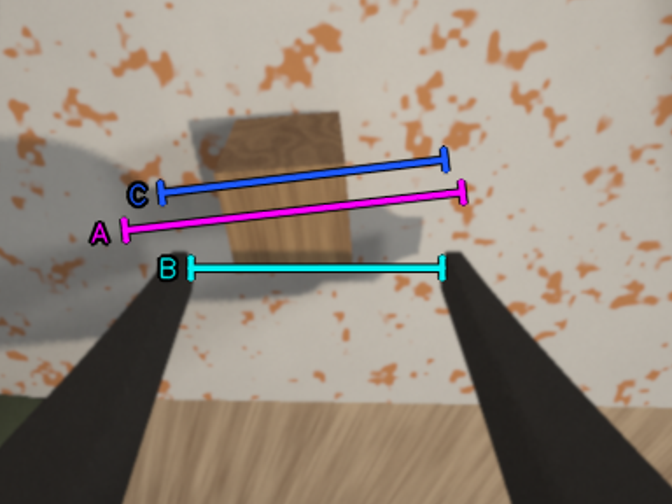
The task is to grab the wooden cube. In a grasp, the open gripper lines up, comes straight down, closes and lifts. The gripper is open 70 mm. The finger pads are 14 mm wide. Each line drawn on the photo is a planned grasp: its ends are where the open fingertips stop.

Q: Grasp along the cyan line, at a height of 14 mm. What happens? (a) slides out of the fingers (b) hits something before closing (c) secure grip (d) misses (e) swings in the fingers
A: d
